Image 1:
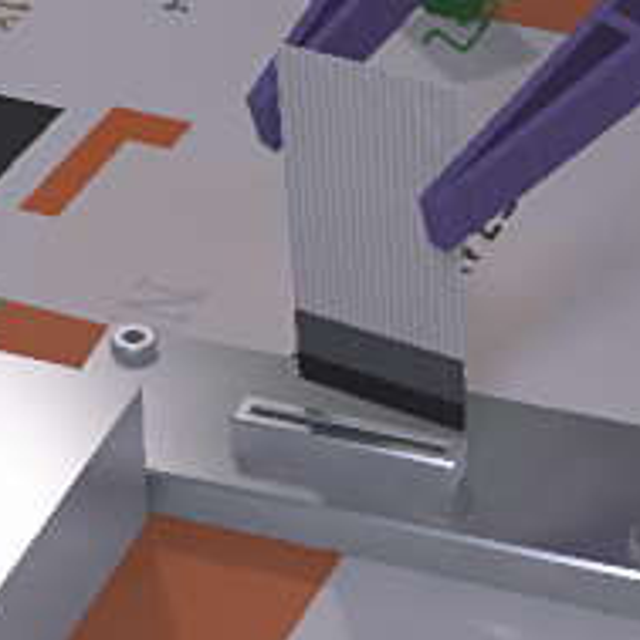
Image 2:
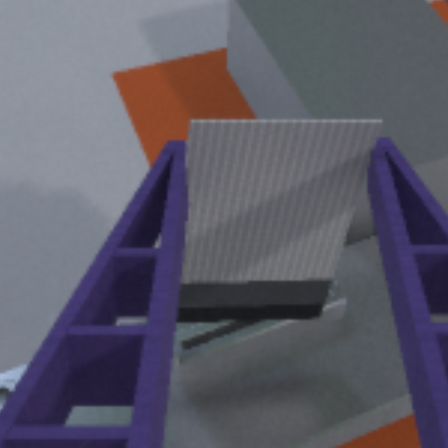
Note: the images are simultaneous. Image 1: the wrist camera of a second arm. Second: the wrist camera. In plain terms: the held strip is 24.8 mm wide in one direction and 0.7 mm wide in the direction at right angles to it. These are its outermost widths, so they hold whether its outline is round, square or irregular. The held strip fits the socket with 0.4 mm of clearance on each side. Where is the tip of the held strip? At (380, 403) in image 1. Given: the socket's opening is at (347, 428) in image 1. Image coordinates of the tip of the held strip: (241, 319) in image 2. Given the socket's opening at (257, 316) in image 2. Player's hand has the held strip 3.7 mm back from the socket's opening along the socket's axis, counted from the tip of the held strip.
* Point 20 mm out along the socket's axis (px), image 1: (354, 289)
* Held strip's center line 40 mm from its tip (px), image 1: (366, 95)
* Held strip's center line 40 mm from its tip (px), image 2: (283, 139)
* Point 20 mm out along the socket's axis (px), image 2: (264, 240)
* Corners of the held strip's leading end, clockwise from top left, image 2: (163, 319), (316, 314), (317, 318), (164, 323)
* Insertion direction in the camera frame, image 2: [-0.03, 0.69, 0.72]
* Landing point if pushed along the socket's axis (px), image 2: (240, 332)
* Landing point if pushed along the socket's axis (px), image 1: (379, 427)
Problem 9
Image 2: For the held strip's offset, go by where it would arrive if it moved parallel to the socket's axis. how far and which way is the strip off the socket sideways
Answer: 2.4 mm left
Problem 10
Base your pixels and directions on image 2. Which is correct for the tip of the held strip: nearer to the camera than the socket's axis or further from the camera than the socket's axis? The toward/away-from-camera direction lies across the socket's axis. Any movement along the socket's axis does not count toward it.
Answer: Nearer
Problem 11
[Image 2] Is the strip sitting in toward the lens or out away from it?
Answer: in
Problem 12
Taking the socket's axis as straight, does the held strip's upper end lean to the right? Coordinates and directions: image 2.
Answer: Yes
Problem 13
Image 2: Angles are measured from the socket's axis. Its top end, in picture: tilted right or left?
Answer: right
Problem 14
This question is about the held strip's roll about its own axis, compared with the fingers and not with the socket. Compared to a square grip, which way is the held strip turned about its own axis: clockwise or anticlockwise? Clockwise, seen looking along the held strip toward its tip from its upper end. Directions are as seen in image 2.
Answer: Anticlockwise
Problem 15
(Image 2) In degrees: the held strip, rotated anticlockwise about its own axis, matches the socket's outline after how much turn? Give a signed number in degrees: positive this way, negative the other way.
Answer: 18
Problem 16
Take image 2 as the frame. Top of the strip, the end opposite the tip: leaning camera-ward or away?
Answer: Away
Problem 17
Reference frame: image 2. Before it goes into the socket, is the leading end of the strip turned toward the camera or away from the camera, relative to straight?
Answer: toward
